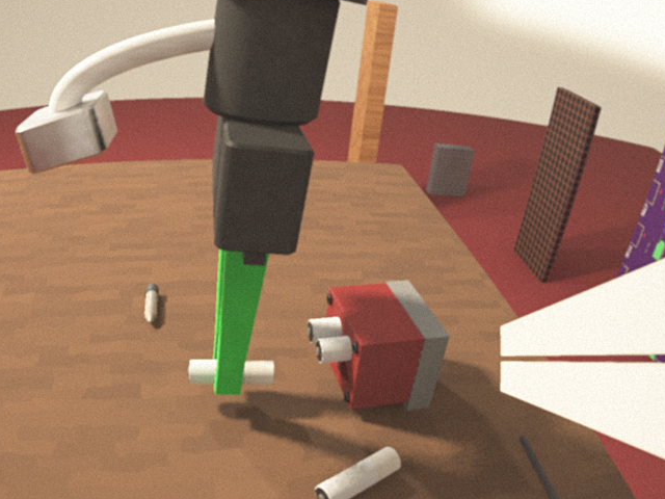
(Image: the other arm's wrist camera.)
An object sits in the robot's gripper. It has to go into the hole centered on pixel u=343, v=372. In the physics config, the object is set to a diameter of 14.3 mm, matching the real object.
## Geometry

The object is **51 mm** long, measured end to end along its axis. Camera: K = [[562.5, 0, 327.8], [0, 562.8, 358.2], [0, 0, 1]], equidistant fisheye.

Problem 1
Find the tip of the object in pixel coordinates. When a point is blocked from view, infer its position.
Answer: [273, 372]
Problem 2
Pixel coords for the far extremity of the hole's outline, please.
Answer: [340, 373]
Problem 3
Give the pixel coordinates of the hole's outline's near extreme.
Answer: [347, 372]
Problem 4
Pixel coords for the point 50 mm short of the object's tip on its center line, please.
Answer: [190, 372]
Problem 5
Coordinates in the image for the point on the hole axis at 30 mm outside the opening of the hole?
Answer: [296, 378]
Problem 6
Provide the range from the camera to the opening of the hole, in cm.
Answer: 34.4 cm
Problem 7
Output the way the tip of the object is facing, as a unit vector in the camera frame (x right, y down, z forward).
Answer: [0.99, 0.01, 0.17]
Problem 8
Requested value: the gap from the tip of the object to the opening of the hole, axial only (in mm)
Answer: 42.6 mm
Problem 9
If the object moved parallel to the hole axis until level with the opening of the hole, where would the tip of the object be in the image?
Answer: [340, 364]
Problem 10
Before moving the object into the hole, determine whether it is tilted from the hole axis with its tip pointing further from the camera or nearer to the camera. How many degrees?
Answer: Nearer, 7°
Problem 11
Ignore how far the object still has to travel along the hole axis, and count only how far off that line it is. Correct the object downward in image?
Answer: Yes
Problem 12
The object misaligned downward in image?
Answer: No
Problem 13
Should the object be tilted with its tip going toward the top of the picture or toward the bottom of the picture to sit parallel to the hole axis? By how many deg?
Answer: Up, 7°
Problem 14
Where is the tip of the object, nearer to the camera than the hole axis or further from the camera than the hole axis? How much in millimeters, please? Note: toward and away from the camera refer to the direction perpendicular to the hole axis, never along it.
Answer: Further, 4.3 mm
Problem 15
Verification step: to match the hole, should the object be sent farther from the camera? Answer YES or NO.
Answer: NO
